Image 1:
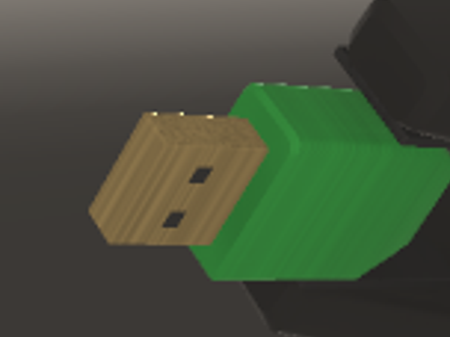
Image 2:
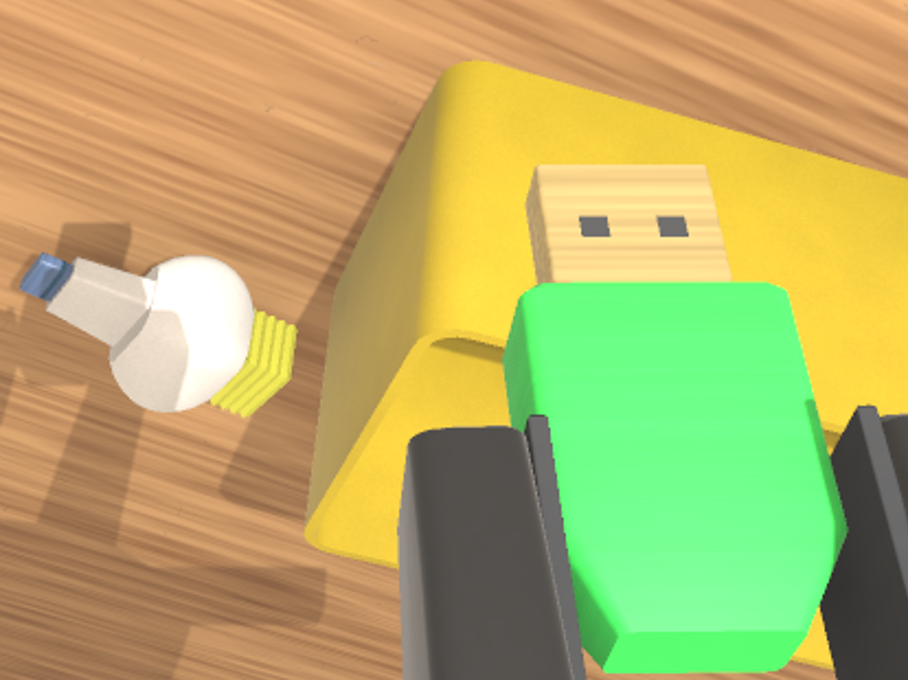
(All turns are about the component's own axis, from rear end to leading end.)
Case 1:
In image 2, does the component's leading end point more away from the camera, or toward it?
away
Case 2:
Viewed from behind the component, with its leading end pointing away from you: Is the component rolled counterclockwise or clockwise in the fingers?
clockwise
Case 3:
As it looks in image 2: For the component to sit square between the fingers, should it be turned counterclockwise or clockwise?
counterclockwise
